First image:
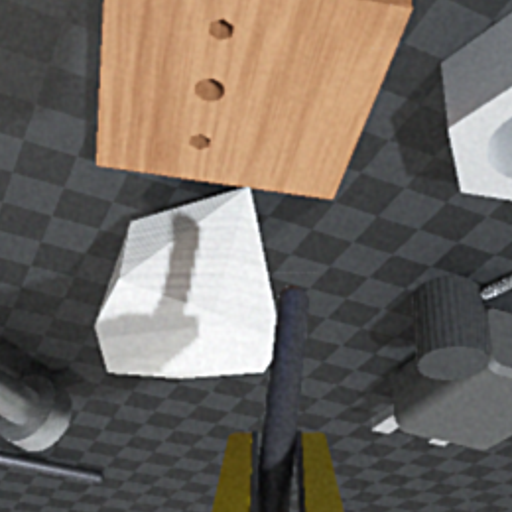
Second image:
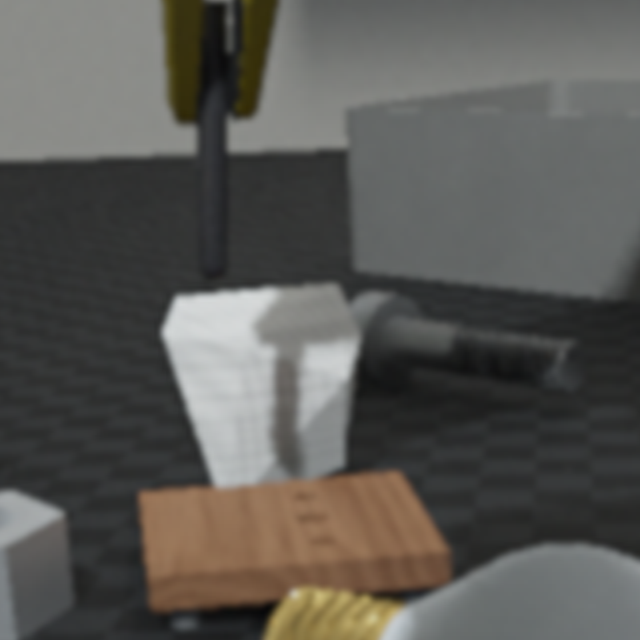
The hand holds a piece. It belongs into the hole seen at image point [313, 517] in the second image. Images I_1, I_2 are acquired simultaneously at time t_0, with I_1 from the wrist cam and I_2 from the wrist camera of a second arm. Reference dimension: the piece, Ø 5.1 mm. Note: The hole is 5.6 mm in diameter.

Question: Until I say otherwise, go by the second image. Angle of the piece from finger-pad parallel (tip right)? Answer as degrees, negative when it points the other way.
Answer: -6

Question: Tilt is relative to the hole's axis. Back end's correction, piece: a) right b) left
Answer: b

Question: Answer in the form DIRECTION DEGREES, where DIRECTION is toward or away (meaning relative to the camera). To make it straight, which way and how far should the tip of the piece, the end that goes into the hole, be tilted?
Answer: away 3

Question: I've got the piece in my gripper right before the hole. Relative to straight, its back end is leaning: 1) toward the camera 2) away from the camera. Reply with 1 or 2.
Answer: 2

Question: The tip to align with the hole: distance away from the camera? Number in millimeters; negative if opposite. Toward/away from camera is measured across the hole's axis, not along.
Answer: 5

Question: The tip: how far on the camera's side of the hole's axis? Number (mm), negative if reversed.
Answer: 5

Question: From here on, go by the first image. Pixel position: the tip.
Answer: (294, 287)

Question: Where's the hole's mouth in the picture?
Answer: (209, 90)

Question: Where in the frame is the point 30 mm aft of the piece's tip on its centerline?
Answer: (275, 467)

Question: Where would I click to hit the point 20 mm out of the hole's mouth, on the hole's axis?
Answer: (204, 175)

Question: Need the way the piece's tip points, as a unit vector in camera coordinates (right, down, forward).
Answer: [0.10, -0.89, 0.45]

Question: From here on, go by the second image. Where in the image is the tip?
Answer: (212, 279)

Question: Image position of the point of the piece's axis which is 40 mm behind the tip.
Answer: (212, 20)

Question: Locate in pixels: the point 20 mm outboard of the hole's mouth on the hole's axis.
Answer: (307, 406)

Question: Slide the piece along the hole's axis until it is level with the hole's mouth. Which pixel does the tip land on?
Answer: (230, 530)

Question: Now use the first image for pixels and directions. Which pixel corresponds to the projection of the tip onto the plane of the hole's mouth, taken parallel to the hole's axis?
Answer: (294, 88)
